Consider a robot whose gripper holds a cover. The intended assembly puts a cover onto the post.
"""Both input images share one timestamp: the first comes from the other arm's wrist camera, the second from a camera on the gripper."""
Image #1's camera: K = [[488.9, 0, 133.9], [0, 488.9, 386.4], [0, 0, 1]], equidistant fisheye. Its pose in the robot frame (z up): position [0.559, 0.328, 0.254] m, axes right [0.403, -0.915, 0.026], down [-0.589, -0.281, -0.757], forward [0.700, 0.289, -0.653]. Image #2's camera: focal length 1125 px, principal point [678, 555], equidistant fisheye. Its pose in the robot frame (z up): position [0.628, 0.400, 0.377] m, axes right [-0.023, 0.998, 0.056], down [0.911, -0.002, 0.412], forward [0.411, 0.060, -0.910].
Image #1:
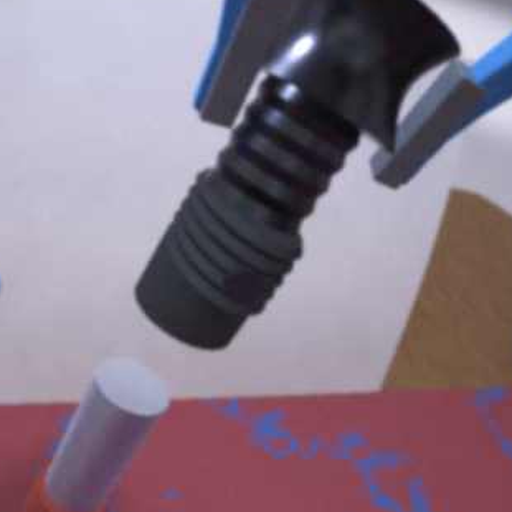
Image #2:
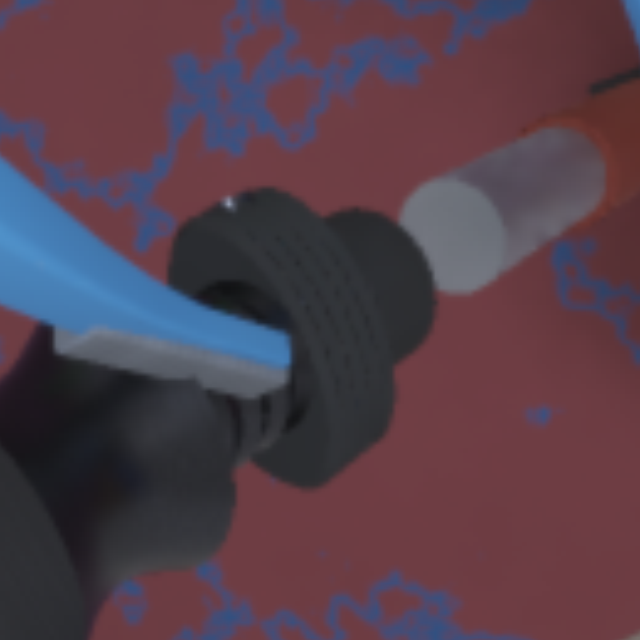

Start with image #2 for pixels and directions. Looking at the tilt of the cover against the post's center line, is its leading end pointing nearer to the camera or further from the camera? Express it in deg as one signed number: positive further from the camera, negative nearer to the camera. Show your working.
Leading end at [367, 286]
50 mm back along its center line: [176, 404]
If it were straight, that would be at [184, 404]
The difference has a component of 7.1 px further from the camera
At about 4.74 px/mm, that's 7.1 / 4.74 = 1.5 mm
Its tail end leans asin(1.5 / 50) = 2° that way, so its leading end points nearer to the camera
Answer: -2
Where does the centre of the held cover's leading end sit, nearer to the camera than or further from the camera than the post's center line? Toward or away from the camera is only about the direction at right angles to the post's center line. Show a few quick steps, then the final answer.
Image #2: leading end at [367, 286], post at [451, 237]
Image #1: leading end at [183, 312], post at [133, 384]
Let g be the gap along the axis, d the offset away from image #2's camera, and s the offset downward in image #2
s ≈ -0.2 mm
In image #2 it looks 16.8 mm out along the axis: 0.54 g + 0.84 d = 16.8
In image #1 it looks 22.5 mm out along the axis: 0.79 g + 0.26 d + 0.55 s = 22.5
Solving: g = 28.0 mm, d = 2.0 mm
Answer: further
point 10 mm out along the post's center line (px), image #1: [147, 359]
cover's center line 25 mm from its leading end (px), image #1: [233, 233]
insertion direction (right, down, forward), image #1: [-0.39, 0.69, 0.61]
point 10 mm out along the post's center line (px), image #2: [425, 251]
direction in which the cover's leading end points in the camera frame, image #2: [0.32, -0.50, 0.80]
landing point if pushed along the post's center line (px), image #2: [441, 241]
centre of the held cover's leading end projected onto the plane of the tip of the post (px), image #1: [140, 386]
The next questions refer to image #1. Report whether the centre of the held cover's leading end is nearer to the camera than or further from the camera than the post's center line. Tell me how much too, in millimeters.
further, 0.8 mm
